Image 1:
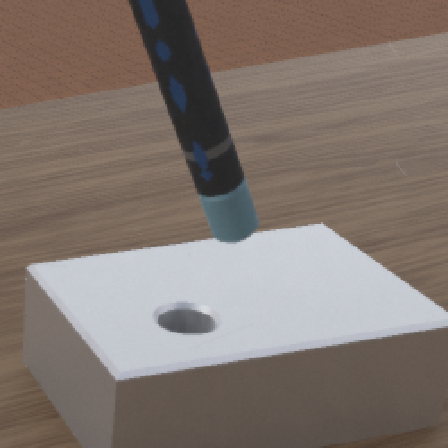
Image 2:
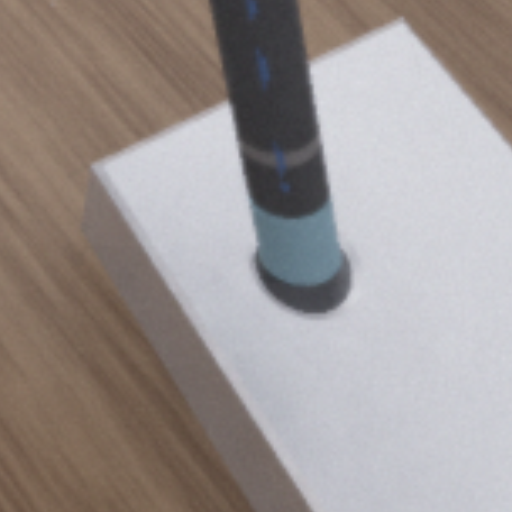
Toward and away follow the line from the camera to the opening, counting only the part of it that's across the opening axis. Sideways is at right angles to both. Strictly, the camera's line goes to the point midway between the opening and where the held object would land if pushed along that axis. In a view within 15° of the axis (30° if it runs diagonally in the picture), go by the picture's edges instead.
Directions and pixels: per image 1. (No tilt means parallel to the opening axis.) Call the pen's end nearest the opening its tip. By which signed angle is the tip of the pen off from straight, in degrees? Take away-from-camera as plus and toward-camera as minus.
+13°
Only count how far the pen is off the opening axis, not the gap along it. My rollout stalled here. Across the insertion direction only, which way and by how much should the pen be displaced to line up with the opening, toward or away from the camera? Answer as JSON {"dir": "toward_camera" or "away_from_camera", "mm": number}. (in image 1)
{"dir": "away_from_camera", "mm": 4.2}
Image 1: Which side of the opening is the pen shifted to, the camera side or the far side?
The camera side, 4.2 mm.
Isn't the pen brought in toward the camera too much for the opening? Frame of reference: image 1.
Yes
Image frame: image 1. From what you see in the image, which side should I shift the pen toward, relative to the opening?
The left
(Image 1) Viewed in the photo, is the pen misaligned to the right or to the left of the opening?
Right
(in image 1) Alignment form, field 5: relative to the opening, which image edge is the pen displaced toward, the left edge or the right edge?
Right edge
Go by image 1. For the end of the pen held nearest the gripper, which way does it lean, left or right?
left
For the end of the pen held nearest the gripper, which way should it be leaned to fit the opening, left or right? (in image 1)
right
